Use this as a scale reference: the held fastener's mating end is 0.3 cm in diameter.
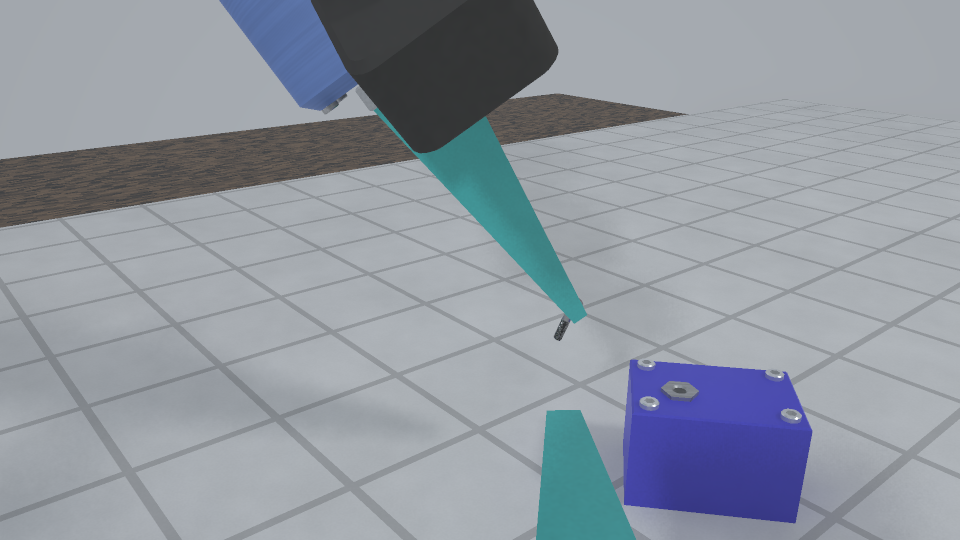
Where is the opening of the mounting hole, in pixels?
(679, 389)

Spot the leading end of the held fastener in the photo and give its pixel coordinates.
(557, 338)

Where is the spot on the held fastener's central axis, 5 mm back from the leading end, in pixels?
(562, 326)

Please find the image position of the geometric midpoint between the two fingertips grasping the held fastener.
(577, 314)

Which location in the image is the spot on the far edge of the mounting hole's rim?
(679, 386)

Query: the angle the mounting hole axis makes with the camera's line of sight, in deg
62

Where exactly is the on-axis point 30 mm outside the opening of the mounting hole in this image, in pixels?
(689, 306)

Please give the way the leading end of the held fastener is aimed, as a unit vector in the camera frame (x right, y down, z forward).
[-0.31, 0.79, 0.53]

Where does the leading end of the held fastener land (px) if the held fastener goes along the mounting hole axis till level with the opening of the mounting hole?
(555, 378)

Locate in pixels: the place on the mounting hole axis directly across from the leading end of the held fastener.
(684, 348)

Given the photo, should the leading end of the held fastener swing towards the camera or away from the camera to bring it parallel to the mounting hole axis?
Towards

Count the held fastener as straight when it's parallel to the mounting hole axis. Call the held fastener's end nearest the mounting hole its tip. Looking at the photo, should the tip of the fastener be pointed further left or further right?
It should be pointed further right.

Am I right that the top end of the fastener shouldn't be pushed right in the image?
Yes

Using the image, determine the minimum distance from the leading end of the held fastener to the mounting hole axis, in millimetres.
42
